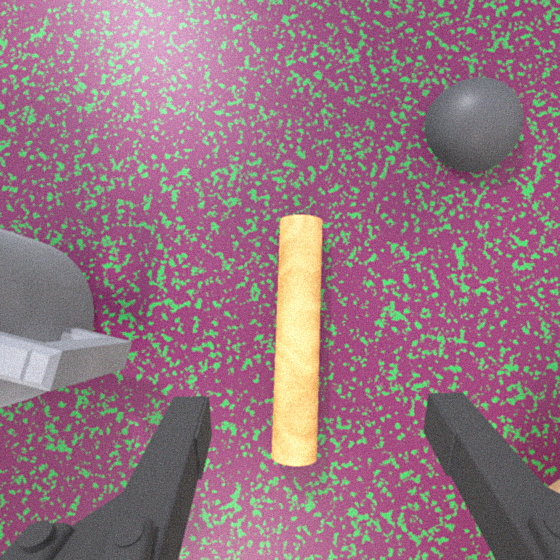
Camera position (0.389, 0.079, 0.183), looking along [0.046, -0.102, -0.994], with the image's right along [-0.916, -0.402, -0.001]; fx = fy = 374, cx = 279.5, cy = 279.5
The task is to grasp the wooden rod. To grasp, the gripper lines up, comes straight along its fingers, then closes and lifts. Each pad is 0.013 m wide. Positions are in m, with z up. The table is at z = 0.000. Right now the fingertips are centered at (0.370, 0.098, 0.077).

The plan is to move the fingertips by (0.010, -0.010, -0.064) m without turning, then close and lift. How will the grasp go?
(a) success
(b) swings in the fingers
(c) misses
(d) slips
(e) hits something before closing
a

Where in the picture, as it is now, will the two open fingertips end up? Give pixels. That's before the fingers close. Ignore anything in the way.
(226, 350) and (357, 348)
